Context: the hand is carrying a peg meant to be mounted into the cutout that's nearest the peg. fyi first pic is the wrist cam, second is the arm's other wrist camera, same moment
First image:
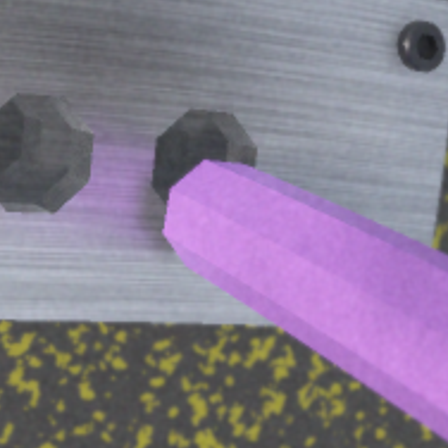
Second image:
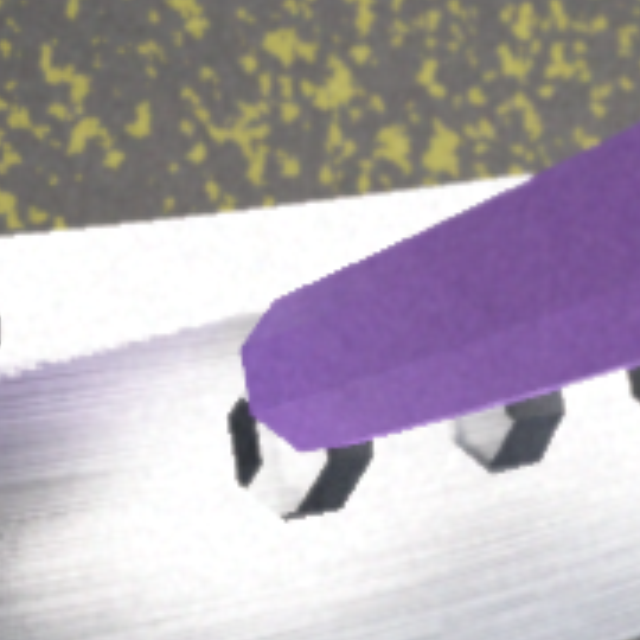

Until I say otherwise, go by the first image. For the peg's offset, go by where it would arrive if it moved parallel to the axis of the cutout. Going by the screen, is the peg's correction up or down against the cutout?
The correction is up on the screen.
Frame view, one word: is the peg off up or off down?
down
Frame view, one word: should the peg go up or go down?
up
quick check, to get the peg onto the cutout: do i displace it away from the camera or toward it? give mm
toward the camera, 1.0 mm
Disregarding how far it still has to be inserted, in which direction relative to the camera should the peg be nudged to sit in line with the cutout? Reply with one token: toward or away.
toward
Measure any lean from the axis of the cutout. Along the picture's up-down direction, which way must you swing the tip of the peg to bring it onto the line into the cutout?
Downward
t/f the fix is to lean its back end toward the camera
true
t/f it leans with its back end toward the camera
false
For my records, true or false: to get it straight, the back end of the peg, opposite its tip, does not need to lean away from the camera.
True
